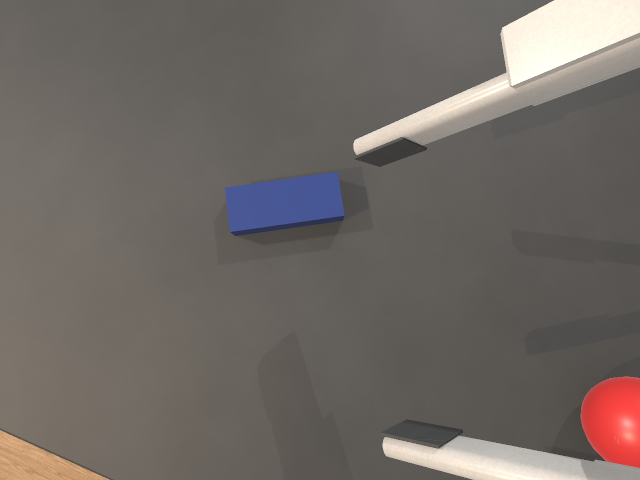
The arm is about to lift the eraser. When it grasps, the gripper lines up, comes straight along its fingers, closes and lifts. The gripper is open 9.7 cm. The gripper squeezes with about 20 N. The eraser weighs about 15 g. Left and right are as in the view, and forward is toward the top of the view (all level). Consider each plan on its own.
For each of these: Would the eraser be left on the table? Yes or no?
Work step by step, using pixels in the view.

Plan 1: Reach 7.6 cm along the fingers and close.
Open fingertips: [253, 206] and [264, 399]
Their height above the table: 1.1 cm
Way in: a finger hits the eraser at [277, 203].
Answer: Yes

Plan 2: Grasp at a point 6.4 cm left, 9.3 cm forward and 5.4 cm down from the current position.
Open fingertips: [240, 38] and [249, 205]
Their height above the table: 1.1 cm
Way in: a finger hits the eraser at [273, 203].
Answer: Yes

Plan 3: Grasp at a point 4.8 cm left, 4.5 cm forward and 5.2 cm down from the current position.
Open fingertips: [265, 117] and [276, 298]
Their height above the table: 1.3 cm
Way in: clear.
The fingers overlap it by 0.8 cm from their tips.
Width at the pads: 2.3 cm
Once gripped, the pads press on it head-on.
Weight: about 15 g
Center of mass: [285, 204]
The pads can hold that.
Answer: No

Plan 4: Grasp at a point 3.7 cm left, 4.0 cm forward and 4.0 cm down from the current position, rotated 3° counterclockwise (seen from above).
Open fingertips: [277, 115] and [301, 307]
Their height above the table: 2.5 cm
Way in: clear.
Between the pads: nothing. They close 0.9 cm short of it.
Answer: Yes

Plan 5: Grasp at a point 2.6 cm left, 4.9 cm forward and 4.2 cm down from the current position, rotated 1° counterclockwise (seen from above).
Open fingertips: [304, 99] and [322, 288]
Their height above the table: 2.3 cm
Way in: clear.
Between the pads: nothing. They close 0.6 cm short of it.
Answer: Yes
